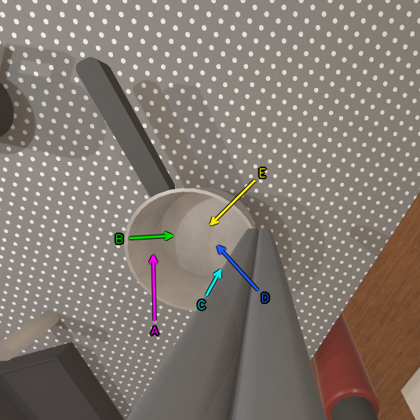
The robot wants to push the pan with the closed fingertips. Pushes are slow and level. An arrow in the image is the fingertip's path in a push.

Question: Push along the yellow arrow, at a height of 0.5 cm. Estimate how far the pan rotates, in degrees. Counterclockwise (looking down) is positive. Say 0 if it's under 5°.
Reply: 0
